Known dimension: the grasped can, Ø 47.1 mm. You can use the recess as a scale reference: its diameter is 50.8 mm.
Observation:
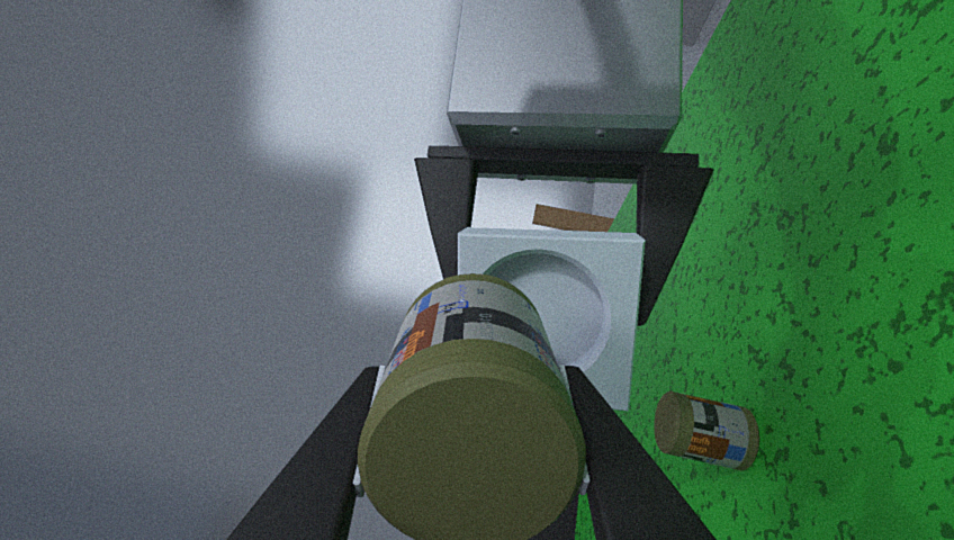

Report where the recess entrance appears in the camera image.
(537, 319)
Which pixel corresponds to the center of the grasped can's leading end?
(472, 339)
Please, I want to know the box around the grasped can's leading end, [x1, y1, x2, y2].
[408, 278, 536, 395]
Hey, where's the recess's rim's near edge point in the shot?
(557, 257)
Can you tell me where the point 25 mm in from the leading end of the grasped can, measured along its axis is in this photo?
(472, 378)
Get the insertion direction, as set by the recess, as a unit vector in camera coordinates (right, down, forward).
[0.16, -0.21, 0.96]
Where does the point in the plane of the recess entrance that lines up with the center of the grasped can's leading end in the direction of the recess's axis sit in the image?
(484, 315)
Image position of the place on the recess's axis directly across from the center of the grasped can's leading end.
(534, 344)
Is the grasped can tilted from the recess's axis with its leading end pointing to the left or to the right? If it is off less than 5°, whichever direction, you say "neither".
left
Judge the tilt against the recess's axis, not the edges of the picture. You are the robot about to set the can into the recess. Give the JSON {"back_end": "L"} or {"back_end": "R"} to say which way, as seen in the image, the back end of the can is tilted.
{"back_end": "R"}
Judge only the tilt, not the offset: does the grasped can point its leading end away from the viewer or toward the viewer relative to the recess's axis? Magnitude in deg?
2° toward
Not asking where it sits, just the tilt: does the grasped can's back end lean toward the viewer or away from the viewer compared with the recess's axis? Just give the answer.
away
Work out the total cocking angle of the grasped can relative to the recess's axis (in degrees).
11
